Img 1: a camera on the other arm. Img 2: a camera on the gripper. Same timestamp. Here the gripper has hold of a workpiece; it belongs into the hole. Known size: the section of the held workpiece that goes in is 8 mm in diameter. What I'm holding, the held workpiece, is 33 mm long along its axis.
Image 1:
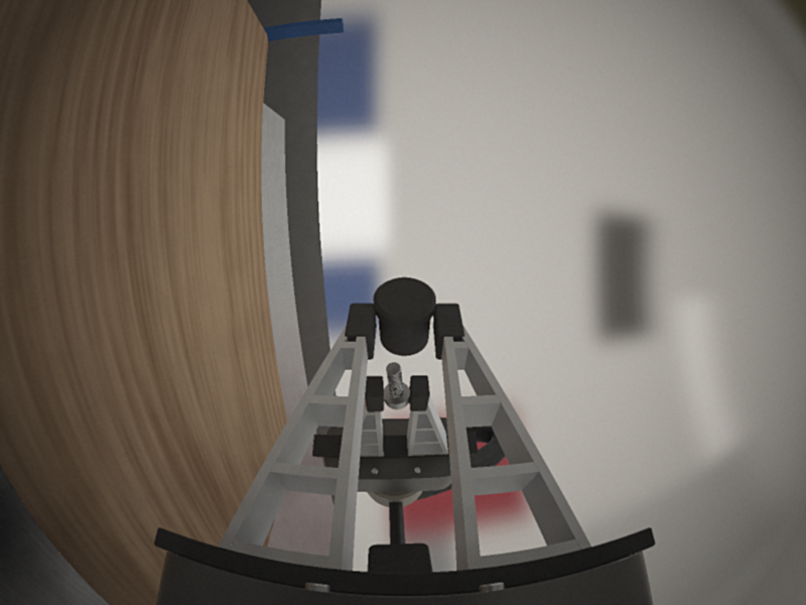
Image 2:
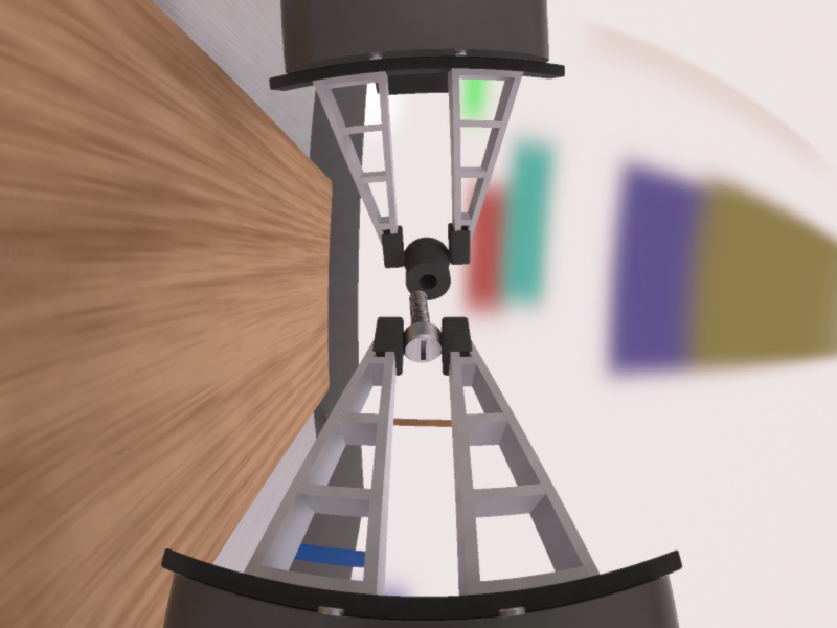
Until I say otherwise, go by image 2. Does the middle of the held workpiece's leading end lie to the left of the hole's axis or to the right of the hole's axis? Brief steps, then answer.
Tip at [417, 297], hole at [428, 282]
Gap along the axis ≈ 19.2 mm
Pushed straight in, it lands at [417, 274]
Its miss has a component of 10.6 px left
Scale that way ≈ 2.01 px/mm
Offset = 10.6 / 2.01 = 5.3 mm
Final answer: Left
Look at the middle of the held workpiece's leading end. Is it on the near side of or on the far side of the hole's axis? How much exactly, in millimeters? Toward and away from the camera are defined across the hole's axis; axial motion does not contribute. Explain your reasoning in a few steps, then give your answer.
Image 2: tip at [417, 297], hole at [428, 282]
Image 1: tip at [393, 367], hole at [404, 336]
Let g be the gap along the axis, d the offset away from image 2's camera, and s the offset to the right in image 2
s ≈ -5.3 mm
In image 2 it looks 6.4 mm out along the axis: 0.56 g + 0.83 d + 0.02 s = 6.4
In image 1 it looks 16.0 mm out along the axis: 0.62 g - 0.78 d - 0.01 s = 16.0
Solving: g = 19.2 mm, d = -5.1 mm
Final answer: Near side, 5.1 mm
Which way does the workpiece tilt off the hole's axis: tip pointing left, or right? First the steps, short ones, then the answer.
Tip at [417, 297]
30 mm back along its center line: [422, 344]
If it were straight, that would be at [419, 344]
The difference has a component of 3.6 px right
At about 2.62 px/mm, that's 3.6 / 2.62 = 1.4 mm
Its rear end leans asin(1.4 / 30) = 3° that way, so its tip points left
Final answer: Left
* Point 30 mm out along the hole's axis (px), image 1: [404, 370]
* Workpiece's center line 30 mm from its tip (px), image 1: [397, 396]
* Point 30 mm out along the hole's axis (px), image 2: [431, 320]
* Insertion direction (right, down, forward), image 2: [-0.02, -0.64, 0.77]
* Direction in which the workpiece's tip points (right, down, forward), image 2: [-0.07, -0.64, 0.76]
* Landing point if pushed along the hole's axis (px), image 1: [392, 344]
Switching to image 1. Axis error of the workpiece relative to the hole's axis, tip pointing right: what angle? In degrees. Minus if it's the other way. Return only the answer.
-3
